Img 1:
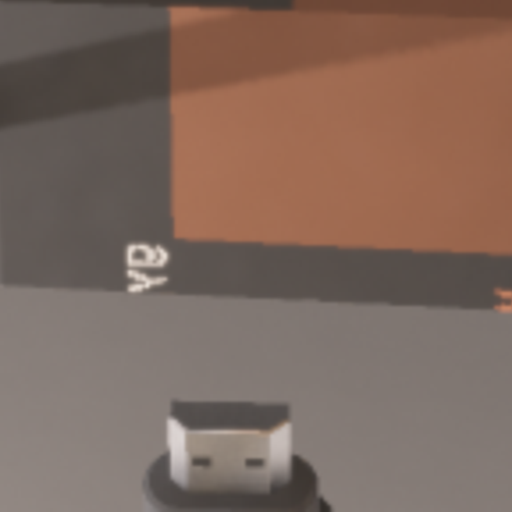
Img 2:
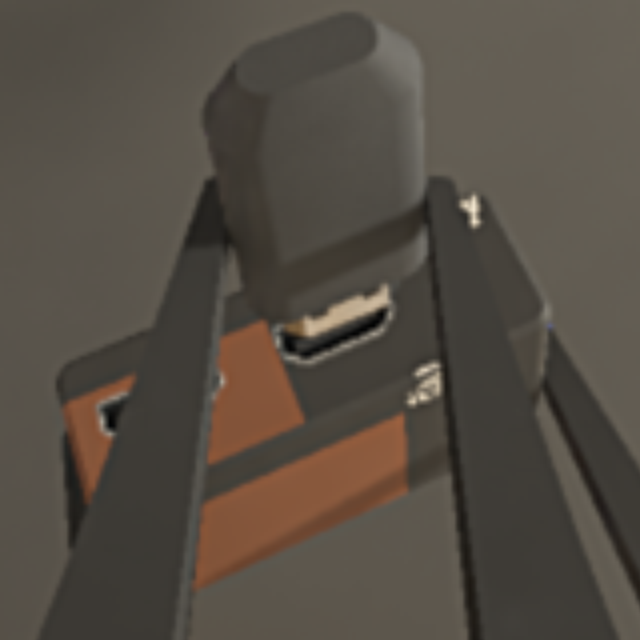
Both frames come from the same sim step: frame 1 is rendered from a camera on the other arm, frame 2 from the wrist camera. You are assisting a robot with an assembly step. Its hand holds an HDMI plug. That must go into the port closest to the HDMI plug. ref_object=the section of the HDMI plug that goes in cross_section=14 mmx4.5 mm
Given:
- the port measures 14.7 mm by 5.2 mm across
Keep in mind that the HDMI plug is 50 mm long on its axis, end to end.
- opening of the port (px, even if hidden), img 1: [224, 238]
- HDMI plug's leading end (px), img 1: [229, 416]
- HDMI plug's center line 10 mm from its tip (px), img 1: [230, 485]
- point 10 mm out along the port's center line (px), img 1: [225, 310]
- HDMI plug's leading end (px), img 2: [341, 303]
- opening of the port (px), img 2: [336, 326]
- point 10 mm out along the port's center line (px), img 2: [332, 290]
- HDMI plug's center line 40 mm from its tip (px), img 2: [315, 113]
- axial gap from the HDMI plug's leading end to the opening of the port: 19.2 mm
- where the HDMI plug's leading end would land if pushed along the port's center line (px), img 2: [348, 374]
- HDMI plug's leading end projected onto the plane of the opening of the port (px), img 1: [228, 276]
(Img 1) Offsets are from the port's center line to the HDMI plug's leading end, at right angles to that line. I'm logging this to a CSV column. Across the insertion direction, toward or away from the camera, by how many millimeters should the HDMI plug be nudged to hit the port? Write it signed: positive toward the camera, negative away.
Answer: -6.2
